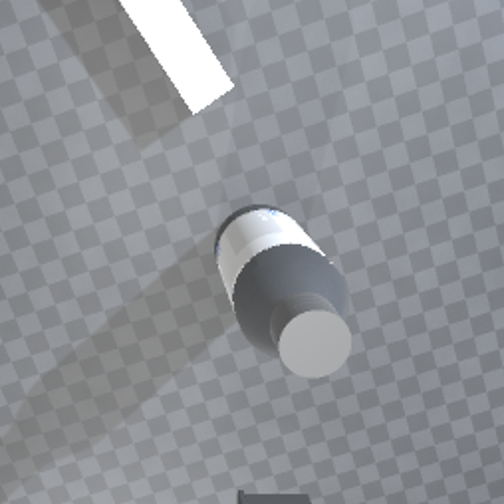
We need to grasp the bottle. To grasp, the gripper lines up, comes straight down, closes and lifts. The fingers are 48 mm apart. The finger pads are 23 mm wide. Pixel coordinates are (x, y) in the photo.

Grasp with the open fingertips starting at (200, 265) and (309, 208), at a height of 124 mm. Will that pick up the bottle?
No
